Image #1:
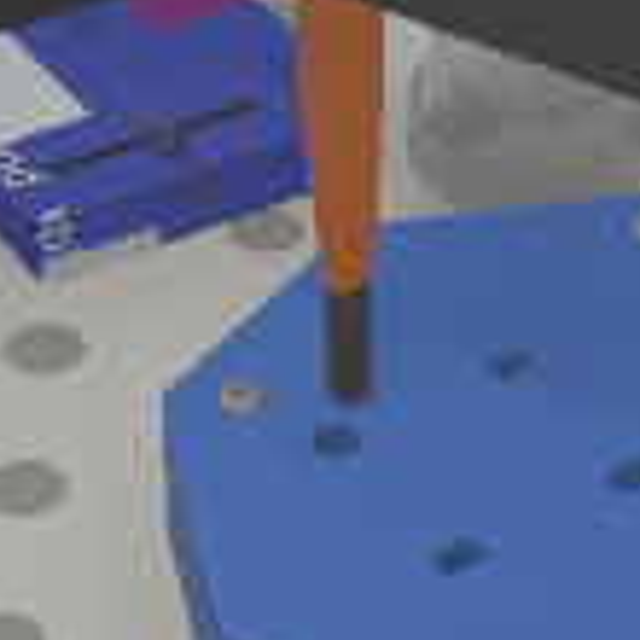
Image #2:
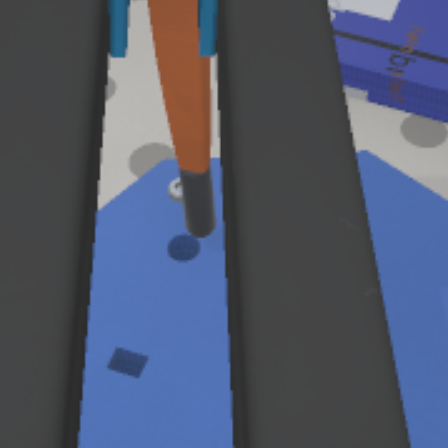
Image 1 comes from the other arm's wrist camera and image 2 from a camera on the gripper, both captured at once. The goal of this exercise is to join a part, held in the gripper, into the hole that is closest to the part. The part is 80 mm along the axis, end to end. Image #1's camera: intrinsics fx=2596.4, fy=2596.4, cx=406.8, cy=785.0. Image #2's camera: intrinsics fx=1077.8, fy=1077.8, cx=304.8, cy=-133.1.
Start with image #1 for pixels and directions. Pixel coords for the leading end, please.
(350, 392)
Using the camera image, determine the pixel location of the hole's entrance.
(336, 440)
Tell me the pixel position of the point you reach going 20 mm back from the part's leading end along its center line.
(345, 218)
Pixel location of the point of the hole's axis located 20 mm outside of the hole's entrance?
(338, 263)
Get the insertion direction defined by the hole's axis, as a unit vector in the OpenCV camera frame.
[-0.03, 0.68, 0.73]
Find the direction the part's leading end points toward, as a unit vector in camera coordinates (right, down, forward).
[0.00, 0.64, 0.77]
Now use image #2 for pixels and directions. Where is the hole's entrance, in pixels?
(183, 247)
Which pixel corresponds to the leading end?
(201, 228)
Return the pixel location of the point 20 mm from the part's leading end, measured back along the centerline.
(190, 129)
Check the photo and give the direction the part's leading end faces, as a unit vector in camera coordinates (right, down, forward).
[0.02, 0.85, 0.53]
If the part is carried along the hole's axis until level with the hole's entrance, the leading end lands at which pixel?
(201, 245)
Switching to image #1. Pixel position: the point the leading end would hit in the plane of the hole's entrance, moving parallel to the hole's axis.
(349, 424)
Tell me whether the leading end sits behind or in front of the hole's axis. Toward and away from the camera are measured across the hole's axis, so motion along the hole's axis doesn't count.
Behind
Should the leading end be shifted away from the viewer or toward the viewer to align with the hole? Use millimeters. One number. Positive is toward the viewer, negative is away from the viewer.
2.3
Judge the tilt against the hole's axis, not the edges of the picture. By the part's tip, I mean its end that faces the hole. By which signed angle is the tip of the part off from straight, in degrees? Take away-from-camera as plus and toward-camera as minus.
+3°
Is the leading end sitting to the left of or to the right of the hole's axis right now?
Right
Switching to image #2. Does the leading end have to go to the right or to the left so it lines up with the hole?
Left
